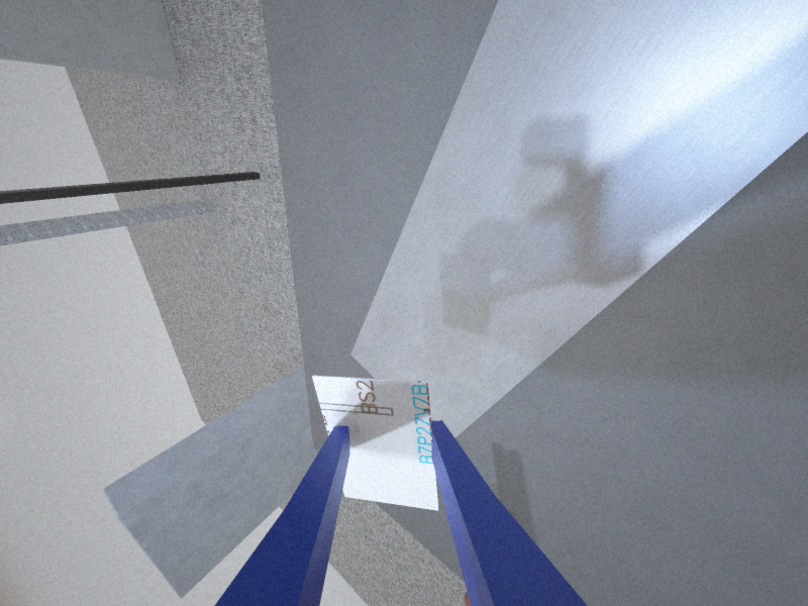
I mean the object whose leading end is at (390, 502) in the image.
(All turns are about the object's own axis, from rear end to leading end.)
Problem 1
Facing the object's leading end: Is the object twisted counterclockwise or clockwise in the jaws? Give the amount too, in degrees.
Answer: 16° counterclockwise
